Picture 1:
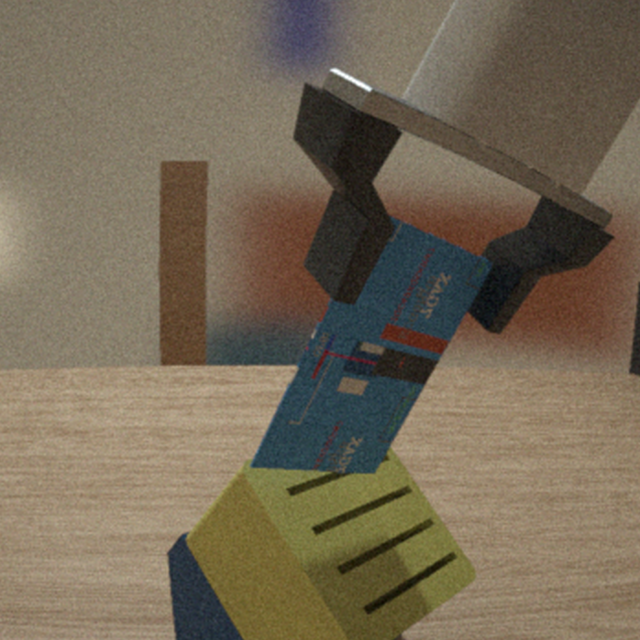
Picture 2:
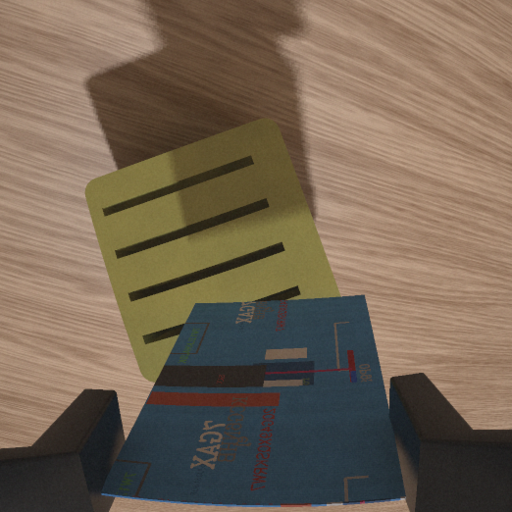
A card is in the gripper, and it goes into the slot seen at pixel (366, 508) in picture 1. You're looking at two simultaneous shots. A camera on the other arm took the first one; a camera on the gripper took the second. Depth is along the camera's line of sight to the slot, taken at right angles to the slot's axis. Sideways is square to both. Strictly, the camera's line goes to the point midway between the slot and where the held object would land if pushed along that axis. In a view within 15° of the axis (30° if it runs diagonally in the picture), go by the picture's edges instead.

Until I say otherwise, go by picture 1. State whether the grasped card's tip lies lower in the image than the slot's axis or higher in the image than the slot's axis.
Higher
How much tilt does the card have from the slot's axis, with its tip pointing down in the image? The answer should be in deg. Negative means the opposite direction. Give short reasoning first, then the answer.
Tip at (316, 470)
50 mm back along its center line: (385, 341)
If it were straight, that would be at (405, 377)
The difference has a component of 43.6 px up in the image
At about 3.35 px/mm, that's 43.6 / 3.35 = 13.0 mm
Its back end leans asin(13.0 / 50) = 15° that way, so its tip points down in the image
=> +15
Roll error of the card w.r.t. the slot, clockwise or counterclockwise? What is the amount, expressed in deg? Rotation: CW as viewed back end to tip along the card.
Clockwise, 16°
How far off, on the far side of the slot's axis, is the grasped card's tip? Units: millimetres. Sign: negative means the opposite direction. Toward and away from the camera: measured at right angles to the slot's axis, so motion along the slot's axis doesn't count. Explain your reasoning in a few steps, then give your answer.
Tip at (316, 470), slot at (366, 508)
Gap along the axis ≈ 9.8 mm
Pushed straight in, it lands at (302, 485)
Its miss has a component of 30.5 px toward the camera
Scale that way ≈ 1.93 px/mm
Offset = 30.5 / 1.93 = 15.8 mm
=> -15.8
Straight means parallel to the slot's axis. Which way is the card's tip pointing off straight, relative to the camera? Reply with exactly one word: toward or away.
toward
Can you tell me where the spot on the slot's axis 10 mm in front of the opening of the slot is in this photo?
(382, 494)
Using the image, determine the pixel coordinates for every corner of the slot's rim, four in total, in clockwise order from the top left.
(310, 527), (408, 485), (412, 491), (315, 535)
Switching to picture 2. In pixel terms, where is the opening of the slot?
(204, 273)
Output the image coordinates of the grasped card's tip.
(278, 301)
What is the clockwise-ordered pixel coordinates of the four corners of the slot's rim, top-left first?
(127, 293), (281, 241), (285, 250), (130, 301)
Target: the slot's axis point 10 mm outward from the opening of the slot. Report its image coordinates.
(199, 274)
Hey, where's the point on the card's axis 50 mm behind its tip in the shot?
(265, 392)
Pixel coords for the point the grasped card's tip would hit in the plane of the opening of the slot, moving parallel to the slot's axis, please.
(279, 298)
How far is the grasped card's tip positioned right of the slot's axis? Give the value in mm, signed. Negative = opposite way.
+25.1
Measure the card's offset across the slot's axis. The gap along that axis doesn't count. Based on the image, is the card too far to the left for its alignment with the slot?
No
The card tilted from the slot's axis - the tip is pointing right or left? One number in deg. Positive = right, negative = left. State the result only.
+3
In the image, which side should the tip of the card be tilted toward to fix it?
Left
